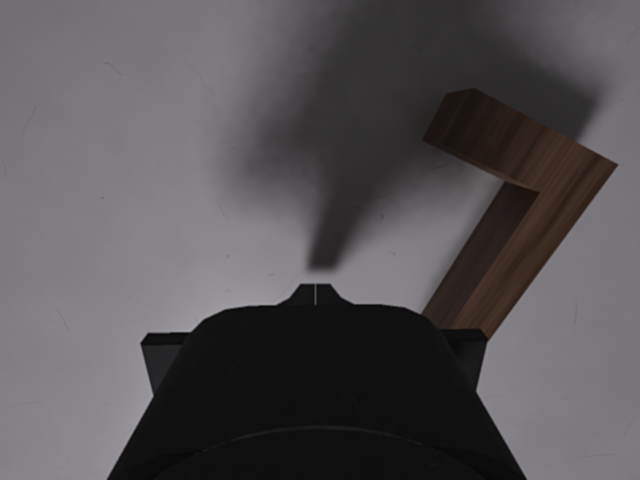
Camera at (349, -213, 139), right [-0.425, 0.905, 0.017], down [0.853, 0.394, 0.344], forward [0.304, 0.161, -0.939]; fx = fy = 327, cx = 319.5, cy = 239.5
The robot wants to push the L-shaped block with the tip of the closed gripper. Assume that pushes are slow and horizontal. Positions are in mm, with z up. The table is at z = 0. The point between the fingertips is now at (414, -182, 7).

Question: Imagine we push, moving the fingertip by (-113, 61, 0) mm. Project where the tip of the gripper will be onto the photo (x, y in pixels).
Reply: (587, 106)

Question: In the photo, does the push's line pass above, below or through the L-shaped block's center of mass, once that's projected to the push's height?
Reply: Above it

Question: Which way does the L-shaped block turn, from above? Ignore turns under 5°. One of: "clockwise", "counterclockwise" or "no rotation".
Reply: clockwise
